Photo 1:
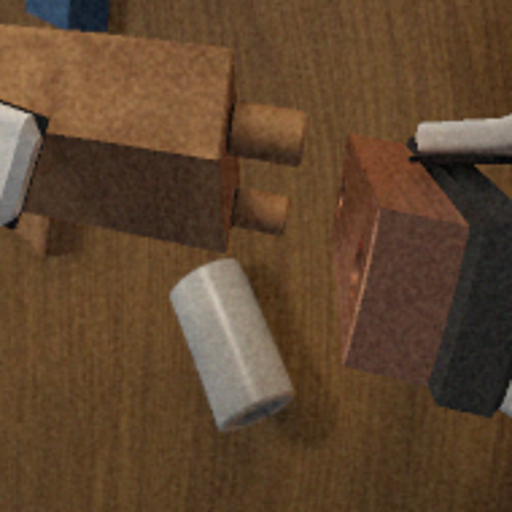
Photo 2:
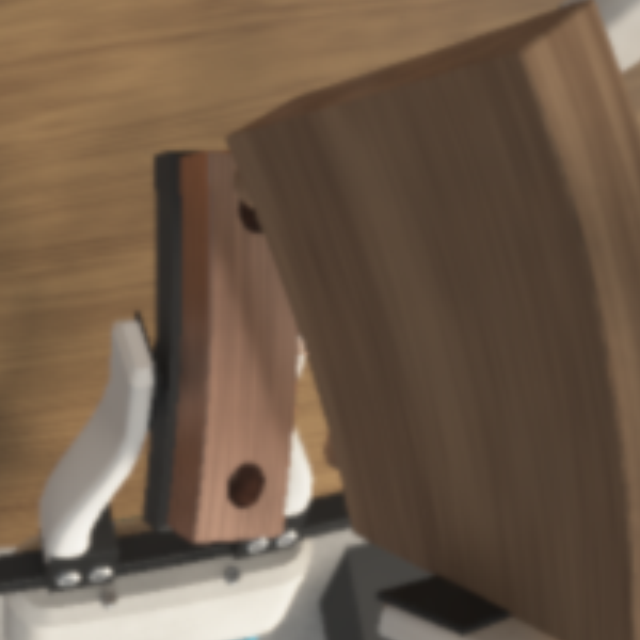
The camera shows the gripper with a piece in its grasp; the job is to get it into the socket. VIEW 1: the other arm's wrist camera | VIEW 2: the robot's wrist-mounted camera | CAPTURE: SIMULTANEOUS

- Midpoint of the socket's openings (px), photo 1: (348, 223)
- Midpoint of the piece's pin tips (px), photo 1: (294, 184)
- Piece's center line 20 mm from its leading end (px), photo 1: (185, 164)
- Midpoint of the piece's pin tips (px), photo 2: (300, 317)
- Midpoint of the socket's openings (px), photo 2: (256, 349)
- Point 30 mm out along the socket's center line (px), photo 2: (346, 366)
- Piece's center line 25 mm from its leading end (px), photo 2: (383, 326)
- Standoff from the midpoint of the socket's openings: 10.2 mm
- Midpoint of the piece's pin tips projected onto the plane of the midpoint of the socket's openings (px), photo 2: (272, 314)
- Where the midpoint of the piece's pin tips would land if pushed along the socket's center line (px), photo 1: (350, 195)
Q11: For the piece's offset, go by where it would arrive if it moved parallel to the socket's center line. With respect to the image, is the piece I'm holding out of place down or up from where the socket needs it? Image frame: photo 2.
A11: up
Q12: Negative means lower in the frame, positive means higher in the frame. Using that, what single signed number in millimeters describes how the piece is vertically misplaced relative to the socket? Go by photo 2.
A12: +6.4 mm
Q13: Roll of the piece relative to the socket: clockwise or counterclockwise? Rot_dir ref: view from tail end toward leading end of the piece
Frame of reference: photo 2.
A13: Counterclockwise
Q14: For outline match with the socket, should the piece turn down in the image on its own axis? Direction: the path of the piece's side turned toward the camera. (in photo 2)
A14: No
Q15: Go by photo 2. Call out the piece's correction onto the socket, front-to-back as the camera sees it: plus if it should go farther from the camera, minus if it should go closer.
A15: -2.6 mm
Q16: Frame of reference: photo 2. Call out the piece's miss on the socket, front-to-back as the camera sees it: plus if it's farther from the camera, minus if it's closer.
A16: +2.6 mm
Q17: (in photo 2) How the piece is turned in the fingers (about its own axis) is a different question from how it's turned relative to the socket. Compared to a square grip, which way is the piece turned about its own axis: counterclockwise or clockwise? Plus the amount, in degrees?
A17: 25.5° counterclockwise
